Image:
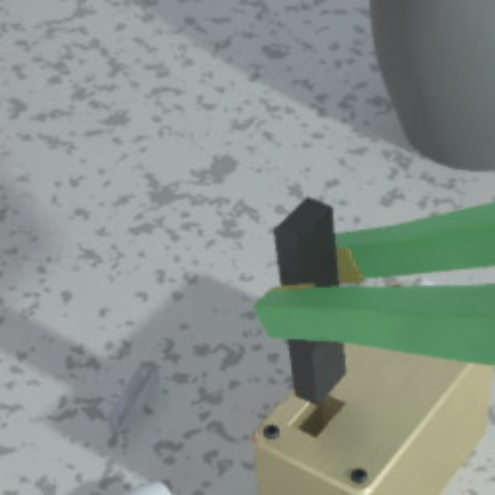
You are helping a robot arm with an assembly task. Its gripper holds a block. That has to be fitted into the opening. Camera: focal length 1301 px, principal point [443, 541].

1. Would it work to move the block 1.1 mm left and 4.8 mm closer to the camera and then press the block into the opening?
Not yet. Swing the block's top 3 degrees right, pivoting on its lower end. Then make that move, and guide it straight in.
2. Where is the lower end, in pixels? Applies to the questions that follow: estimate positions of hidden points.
[320, 386]
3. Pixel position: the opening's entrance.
[318, 412]
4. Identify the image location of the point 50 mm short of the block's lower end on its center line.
[307, 254]
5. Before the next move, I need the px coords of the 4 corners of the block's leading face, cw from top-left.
[324, 367], [343, 375], [317, 405], [298, 397]
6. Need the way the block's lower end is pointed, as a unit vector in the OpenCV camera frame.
[0.00, 0.60, 0.80]
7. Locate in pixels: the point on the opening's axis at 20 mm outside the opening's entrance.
[316, 366]
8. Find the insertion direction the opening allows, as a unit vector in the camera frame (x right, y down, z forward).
[-0.05, 0.58, 0.81]
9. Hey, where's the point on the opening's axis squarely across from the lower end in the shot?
[317, 398]
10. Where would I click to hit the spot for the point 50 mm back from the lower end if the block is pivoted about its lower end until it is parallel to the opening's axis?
[316, 257]
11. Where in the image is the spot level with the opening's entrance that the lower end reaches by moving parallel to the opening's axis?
[321, 400]
